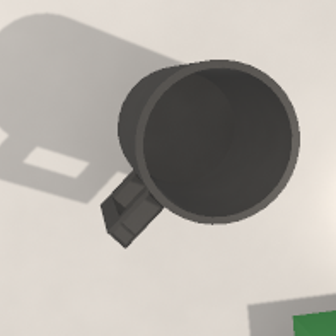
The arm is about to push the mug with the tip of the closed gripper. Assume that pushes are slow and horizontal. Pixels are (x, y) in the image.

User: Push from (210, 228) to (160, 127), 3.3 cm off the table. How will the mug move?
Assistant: It slides, and turns clockwise by about 20° (seen from above).
